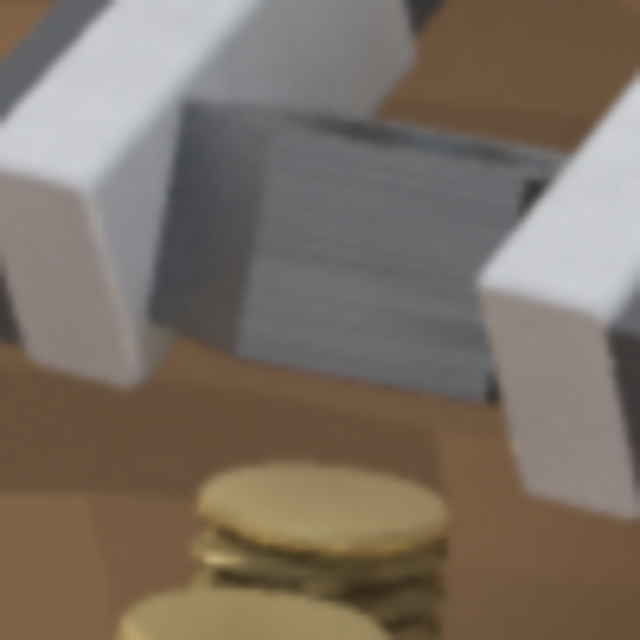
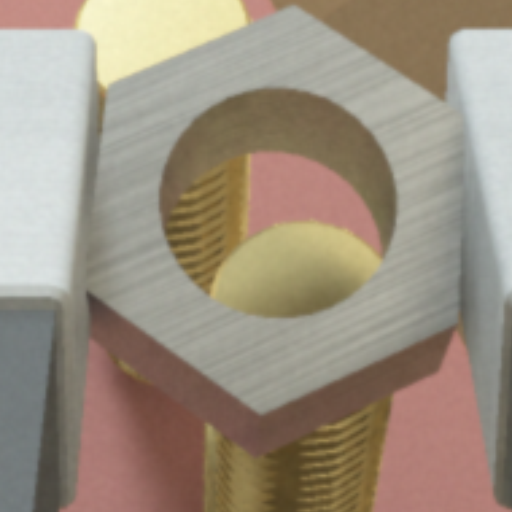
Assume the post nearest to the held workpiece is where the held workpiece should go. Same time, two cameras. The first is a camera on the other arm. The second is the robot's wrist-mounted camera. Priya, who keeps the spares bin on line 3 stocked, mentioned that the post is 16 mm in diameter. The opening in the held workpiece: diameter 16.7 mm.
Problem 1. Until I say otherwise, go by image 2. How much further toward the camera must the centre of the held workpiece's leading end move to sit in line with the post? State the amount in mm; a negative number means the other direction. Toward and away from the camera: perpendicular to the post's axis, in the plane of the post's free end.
-0.5
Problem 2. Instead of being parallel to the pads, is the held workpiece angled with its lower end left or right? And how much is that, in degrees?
Left, 0.5°
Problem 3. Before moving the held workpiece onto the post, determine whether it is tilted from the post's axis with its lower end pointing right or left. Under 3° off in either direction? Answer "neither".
neither
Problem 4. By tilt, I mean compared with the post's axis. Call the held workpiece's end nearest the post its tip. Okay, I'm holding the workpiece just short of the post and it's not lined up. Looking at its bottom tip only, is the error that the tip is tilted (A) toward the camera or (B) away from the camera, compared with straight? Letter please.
B
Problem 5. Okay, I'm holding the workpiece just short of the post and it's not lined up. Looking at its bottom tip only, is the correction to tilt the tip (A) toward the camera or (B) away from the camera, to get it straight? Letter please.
A
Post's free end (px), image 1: [326, 498]
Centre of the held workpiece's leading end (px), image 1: [383, 364]
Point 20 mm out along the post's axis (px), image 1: [356, 178]
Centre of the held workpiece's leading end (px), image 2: [271, 257]
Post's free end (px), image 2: [306, 307]
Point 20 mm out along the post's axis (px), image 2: [317, 187]
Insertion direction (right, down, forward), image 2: [0.00, 0.63, 0.78]
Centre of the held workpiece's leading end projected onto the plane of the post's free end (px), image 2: [268, 309]
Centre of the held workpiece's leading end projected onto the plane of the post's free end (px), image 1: [369, 508]
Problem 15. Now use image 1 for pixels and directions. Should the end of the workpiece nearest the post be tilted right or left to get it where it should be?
right
